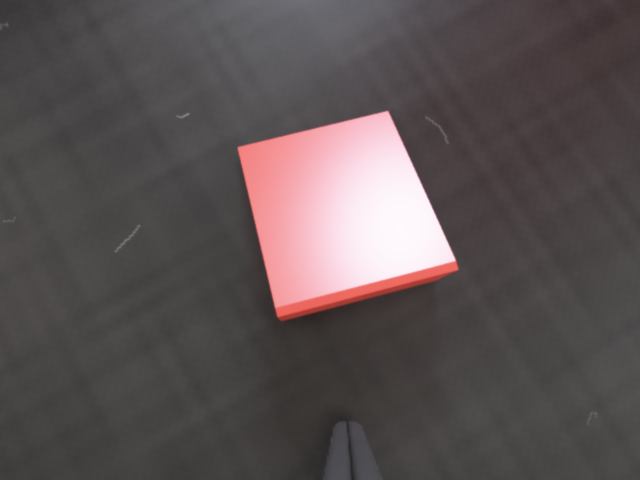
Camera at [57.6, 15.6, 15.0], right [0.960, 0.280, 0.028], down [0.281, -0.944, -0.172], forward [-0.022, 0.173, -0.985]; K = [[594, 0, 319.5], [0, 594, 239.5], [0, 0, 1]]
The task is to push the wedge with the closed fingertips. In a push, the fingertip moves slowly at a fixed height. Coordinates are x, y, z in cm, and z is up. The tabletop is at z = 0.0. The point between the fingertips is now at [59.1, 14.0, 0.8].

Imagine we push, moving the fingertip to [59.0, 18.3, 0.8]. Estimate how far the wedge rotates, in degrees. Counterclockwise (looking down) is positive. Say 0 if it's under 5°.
18
